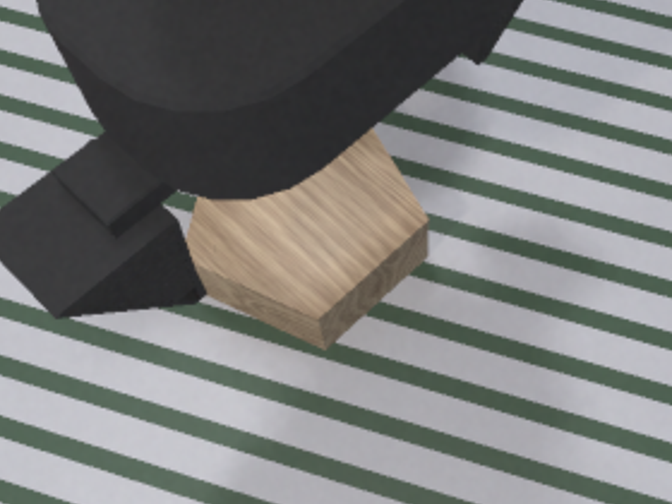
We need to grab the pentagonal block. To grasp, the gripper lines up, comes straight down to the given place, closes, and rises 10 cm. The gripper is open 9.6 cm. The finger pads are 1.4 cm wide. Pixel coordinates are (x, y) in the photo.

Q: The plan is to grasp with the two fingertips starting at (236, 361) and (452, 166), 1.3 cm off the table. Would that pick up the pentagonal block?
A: Yes.
